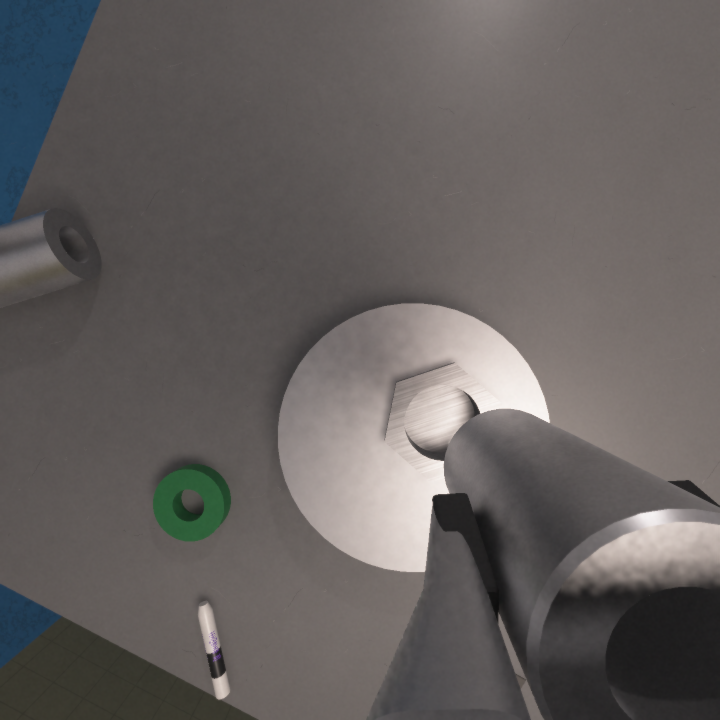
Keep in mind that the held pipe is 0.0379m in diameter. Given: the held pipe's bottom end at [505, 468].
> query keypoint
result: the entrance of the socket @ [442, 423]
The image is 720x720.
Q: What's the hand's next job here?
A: Shift the held pipe 9 mm left and 1 mm down in the image. Then push it straight in.
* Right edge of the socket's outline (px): [481, 423]
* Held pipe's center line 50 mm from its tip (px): [581, 550]
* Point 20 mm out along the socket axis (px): [448, 431]
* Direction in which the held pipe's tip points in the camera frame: [0.06, -0.04, 1.00]
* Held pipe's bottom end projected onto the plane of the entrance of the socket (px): [460, 421]
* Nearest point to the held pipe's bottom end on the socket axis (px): [476, 471]
